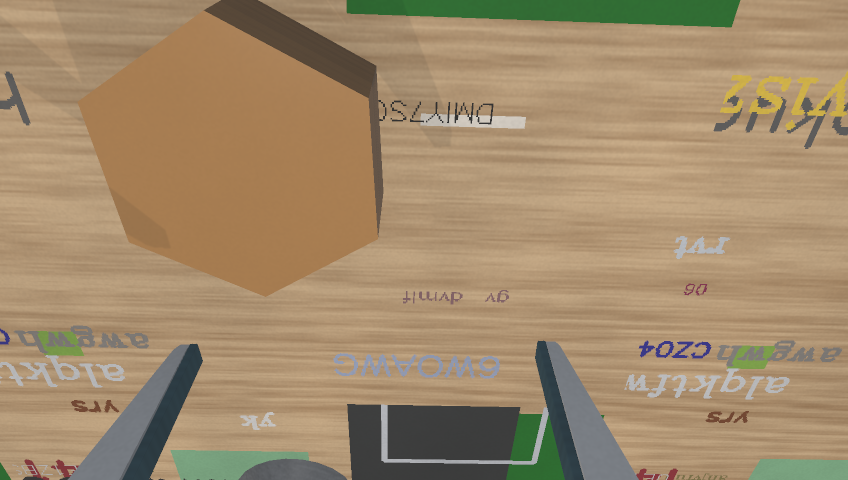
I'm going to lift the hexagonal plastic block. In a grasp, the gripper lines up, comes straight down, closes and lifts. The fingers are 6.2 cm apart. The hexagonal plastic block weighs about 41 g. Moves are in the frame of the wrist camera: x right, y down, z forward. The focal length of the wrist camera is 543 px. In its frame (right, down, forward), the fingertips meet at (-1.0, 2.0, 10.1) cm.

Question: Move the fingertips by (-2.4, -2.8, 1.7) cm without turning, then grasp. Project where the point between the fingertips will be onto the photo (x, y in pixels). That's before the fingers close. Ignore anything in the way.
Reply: (263, 203)

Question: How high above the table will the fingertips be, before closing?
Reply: 1.0 cm

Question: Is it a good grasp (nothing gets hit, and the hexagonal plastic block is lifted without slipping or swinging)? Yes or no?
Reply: Yes

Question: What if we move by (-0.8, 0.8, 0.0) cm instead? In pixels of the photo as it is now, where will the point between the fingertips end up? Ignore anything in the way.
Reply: (325, 393)

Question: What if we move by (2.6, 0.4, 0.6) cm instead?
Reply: (506, 365)

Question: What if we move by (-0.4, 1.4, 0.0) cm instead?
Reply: (345, 423)

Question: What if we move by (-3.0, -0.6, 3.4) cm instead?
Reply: (261, 298)

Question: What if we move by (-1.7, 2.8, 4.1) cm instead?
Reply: (321, 427)

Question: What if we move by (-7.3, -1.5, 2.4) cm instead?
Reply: (62, 264)

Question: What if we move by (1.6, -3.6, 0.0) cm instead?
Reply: (454, 157)
